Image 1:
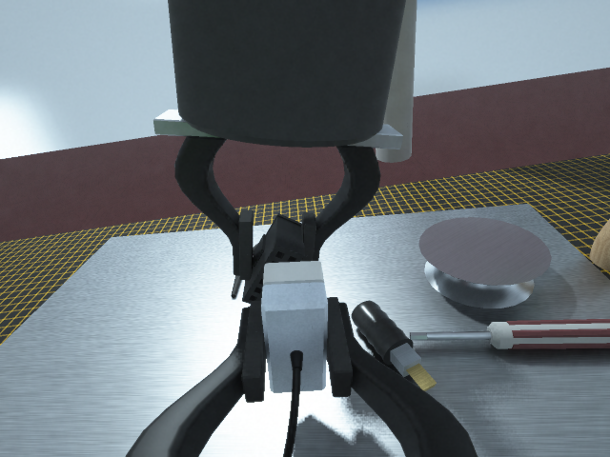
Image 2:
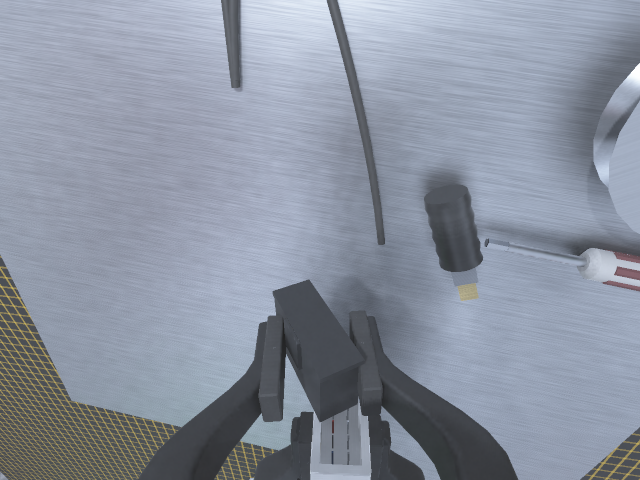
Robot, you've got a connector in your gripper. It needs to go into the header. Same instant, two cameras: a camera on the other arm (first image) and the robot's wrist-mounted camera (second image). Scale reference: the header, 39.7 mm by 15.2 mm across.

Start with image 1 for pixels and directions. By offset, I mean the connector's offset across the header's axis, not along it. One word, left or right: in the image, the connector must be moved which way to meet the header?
right
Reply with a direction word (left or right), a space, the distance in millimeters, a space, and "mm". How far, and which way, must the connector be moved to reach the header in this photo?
right 10.0 mm
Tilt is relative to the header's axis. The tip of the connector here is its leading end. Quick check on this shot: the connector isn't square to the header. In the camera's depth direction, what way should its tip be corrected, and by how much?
Toward the camera, 2°
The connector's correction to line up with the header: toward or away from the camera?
Toward
